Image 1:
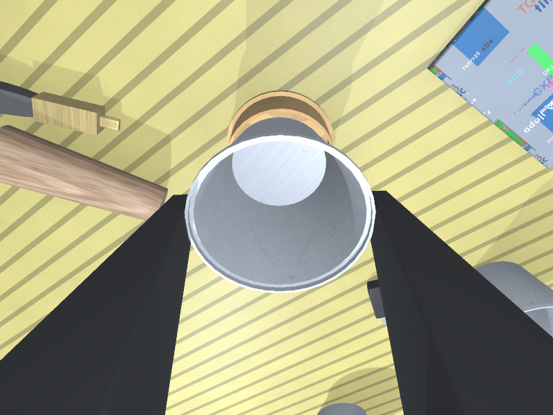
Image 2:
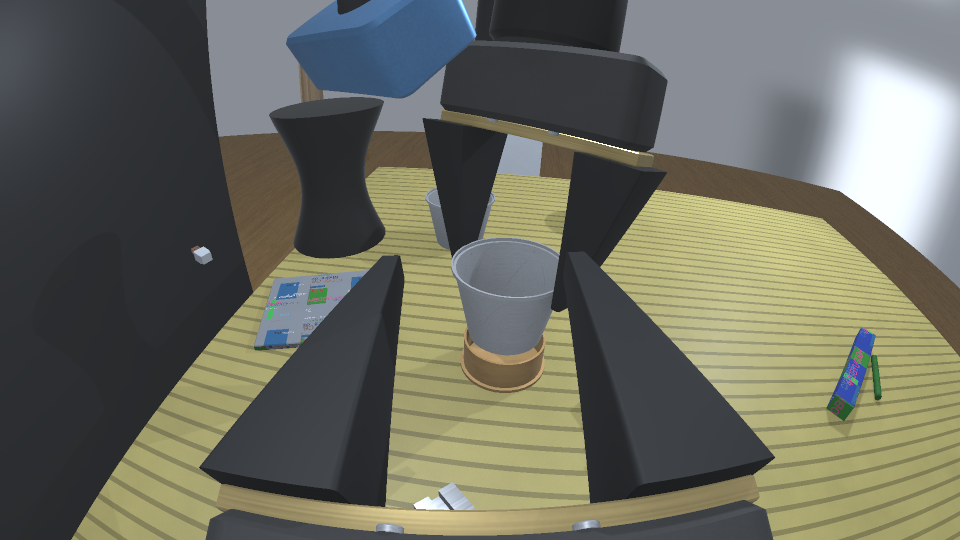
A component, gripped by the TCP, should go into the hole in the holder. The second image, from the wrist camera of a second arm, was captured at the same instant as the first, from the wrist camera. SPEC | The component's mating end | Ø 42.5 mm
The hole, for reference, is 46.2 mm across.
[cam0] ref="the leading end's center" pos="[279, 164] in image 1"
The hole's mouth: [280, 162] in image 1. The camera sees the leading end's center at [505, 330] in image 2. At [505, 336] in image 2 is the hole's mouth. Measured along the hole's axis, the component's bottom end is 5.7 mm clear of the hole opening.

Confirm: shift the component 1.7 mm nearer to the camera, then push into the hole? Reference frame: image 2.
Not yet. That move goes the wrong way. Move the component 1.7 mm further from the camera. Then slide it straight in.
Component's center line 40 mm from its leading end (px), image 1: [280, 216]
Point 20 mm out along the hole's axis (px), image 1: [280, 183]
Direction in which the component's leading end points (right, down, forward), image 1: [0.00, -0.54, 0.84]
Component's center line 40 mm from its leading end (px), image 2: [510, 272]
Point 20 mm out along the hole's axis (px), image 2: [507, 309]
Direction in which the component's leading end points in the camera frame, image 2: [-0.04, 0.86, 0.52]
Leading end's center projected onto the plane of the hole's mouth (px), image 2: [504, 338]
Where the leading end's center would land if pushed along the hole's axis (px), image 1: [278, 159]
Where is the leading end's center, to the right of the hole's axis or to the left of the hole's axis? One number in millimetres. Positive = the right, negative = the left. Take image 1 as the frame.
-0.7
